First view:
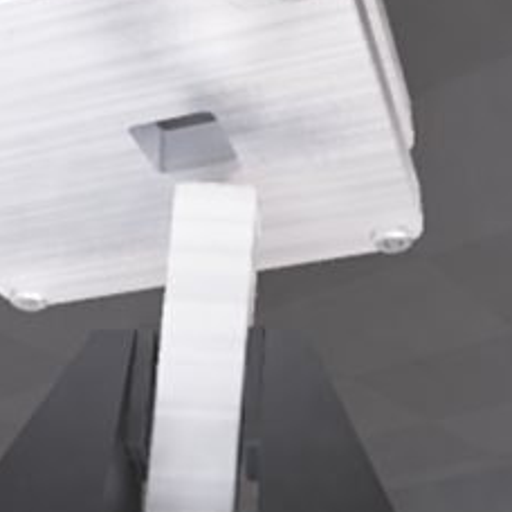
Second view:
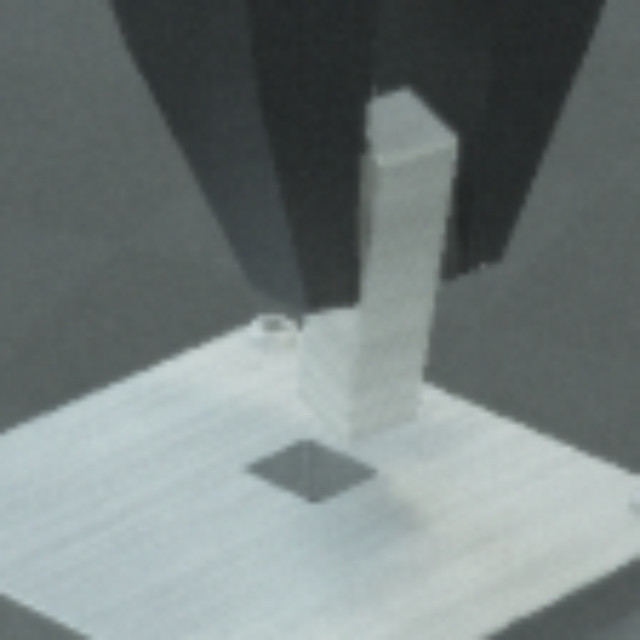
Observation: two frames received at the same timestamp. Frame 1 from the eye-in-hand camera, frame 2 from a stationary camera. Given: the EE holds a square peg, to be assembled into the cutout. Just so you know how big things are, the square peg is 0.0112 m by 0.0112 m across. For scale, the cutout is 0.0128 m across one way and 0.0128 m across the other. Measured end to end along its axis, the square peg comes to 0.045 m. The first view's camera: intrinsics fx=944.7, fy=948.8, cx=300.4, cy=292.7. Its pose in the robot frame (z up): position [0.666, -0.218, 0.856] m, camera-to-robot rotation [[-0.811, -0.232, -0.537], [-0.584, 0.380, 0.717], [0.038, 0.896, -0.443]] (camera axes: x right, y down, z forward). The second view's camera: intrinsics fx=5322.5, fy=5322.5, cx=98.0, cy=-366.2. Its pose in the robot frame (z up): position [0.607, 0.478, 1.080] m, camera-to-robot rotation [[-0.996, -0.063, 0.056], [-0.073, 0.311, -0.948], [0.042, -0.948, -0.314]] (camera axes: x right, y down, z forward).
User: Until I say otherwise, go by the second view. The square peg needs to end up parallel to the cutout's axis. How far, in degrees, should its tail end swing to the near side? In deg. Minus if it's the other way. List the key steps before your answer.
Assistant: If it were straight, the square peg would be seen about 64° from end-on
It's seen about 49° from end-on
Its tail end leans 64 - 49 = 15° to the near side, so its leading end points to the far side
Answer: -15
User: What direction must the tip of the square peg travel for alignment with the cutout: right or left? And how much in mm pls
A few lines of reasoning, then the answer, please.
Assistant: Leading end at x=355, y=409, cutout at x=311, y=470
Gap along the axis ≈ 7.9 mm
Pushed straight in, it lands at x=351, y=466
Its miss has a component of 39.7 px right
Scale that way ≈ 8.06 px/mm
Offset = 39.7 / 8.06 = 4.9 mm
Answer: left, 4.9 mm
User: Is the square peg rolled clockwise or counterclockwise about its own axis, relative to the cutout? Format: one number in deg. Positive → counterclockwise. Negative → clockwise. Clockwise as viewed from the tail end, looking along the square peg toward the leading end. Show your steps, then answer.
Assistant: Across its leading end, its midline runs from x=321, y=421 to x=388, y=398
Matched to the cutout, that would run from x=328, y=427 to x=381, y=392
So it's rolled about 15° clockwise
Answer: -15
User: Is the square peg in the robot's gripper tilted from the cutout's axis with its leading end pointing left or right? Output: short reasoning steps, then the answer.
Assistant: Leading end at x=355, y=409
30 mm back along its center line: x=381, y=222
If it were straight, that would be at x=369, y=188
The difference has a component of 14.5 px right
At about 8.24 px/mm, that's 14.5 / 8.24 = 1.8 mm
Its tail end leans asin(1.8 / 30) = 3° that way, so its leading end points left
Answer: left
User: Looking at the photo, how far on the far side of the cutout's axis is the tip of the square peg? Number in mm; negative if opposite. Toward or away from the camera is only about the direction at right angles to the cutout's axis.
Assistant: 1.8
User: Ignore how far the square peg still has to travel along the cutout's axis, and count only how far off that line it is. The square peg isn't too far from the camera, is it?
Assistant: Yes, it is.
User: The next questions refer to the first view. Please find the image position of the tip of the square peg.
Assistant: x=220, y=194
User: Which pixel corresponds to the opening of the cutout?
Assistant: x=184, y=144
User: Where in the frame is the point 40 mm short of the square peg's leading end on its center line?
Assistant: x=195, y=481
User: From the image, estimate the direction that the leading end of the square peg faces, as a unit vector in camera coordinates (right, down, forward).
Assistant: [0.06, -0.97, 0.22]
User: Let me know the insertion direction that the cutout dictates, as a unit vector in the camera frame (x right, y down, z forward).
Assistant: [-0.04, -0.90, 0.44]
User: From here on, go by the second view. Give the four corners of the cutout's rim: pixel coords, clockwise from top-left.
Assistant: x=238, y=468, x=306, y=437, x=384, y=472, x=316, y=505
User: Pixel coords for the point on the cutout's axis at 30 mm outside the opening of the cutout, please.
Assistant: x=324, y=250
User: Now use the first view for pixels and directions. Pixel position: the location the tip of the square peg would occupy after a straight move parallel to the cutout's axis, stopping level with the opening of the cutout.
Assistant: x=220, y=148
